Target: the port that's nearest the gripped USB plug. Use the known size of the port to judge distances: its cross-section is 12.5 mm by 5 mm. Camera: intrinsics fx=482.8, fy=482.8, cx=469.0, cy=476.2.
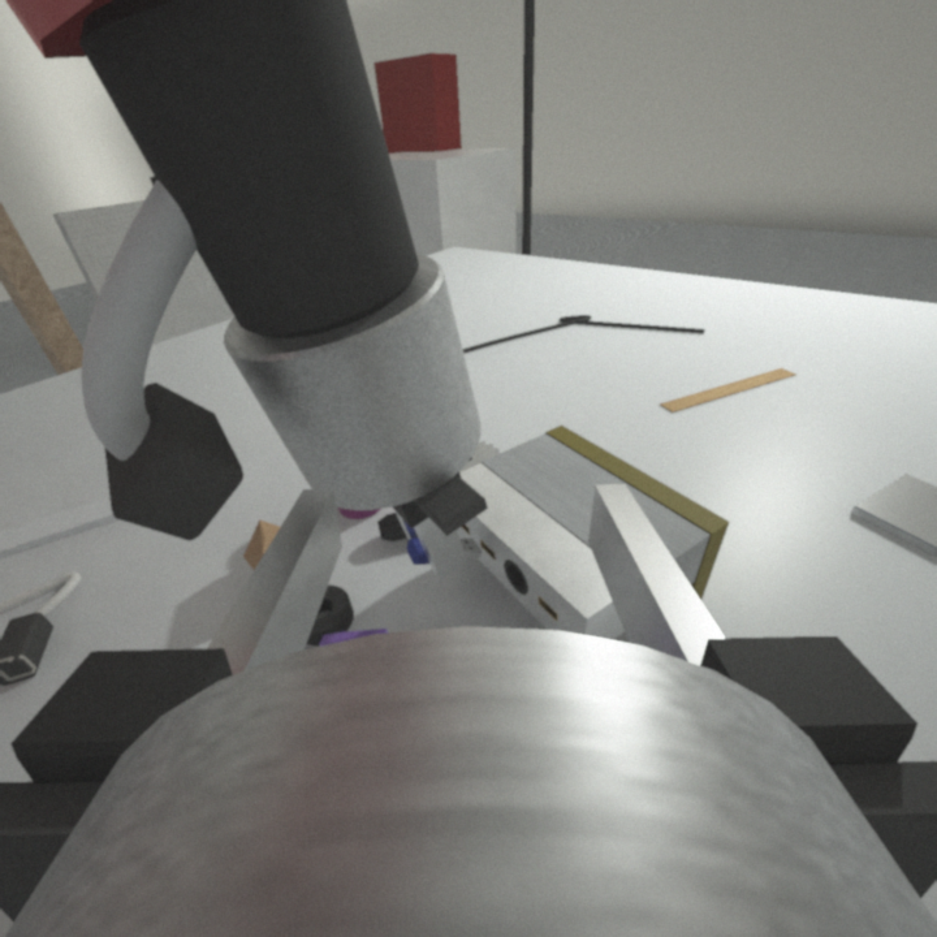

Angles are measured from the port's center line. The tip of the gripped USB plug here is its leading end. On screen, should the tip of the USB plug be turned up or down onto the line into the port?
up
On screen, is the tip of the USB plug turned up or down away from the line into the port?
down
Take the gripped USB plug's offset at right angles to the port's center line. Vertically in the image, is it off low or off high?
High
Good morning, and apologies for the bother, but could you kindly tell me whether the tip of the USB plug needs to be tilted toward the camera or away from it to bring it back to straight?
Toward
